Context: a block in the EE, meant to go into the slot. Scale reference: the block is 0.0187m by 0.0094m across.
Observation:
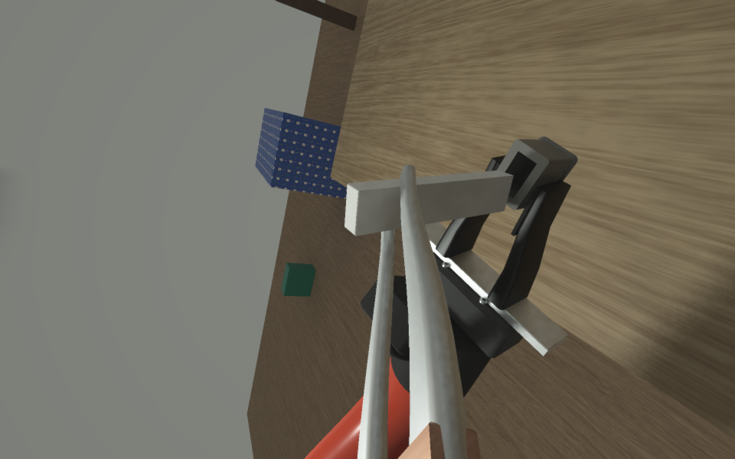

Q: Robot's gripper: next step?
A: Swing the block's back end 7° towards the camera, pivoting on its tip. Twist it 19° clockwise, as seen from its back end. Shift the block 6.9 mm up in the image and 5.7 mm towards the camera. Then slide it straight in.
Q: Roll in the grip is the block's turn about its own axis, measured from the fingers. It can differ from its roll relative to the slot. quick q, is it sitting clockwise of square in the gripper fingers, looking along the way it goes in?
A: no
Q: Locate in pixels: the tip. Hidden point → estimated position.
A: (501, 190)
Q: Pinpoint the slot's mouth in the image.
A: (515, 175)
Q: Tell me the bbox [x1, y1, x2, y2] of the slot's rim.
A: [496, 150, 537, 199]
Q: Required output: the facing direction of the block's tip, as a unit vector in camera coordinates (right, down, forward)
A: [0.86, -0.14, 0.49]
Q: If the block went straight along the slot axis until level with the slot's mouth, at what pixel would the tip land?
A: (506, 190)
